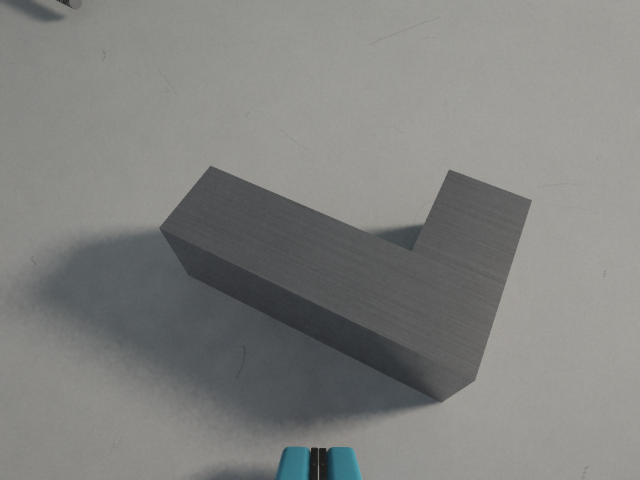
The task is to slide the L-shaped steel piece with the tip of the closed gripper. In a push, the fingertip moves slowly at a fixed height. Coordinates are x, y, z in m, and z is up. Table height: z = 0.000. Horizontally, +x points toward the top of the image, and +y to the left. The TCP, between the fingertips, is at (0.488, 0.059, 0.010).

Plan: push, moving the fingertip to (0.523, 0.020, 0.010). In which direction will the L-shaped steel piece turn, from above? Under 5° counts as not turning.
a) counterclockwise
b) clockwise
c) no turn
a

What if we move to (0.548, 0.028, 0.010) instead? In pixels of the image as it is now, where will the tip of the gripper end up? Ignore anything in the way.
(405, 274)

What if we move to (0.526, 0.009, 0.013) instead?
(473, 330)

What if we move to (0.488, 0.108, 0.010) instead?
(146, 465)
